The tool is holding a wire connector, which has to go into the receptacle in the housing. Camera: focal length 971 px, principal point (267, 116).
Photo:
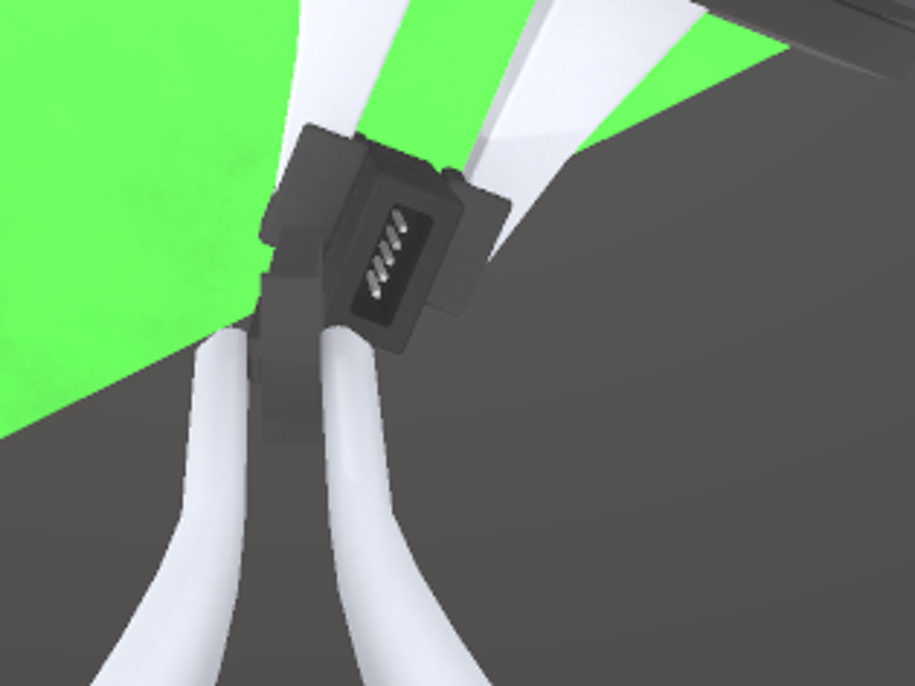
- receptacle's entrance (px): (391, 265)
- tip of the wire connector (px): (301, 285)
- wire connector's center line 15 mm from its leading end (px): (294, 333)
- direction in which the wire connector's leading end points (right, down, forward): [0.08, -0.12, 0.99]
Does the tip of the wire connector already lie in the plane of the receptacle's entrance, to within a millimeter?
no
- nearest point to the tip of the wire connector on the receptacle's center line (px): (396, 278)
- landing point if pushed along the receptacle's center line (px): (300, 272)
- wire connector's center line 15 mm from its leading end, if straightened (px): (305, 337)
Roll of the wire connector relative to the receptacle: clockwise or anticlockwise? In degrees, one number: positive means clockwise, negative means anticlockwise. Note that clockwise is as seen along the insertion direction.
-22
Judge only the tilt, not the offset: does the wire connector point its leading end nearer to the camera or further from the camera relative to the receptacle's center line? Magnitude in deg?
2 degrees further
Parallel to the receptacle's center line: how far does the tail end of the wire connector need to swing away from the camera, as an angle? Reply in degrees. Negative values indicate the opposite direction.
2
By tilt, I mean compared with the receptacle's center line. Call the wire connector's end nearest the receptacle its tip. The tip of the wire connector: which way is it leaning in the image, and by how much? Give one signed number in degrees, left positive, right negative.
-3°
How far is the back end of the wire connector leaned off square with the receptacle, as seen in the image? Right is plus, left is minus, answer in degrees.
-3°
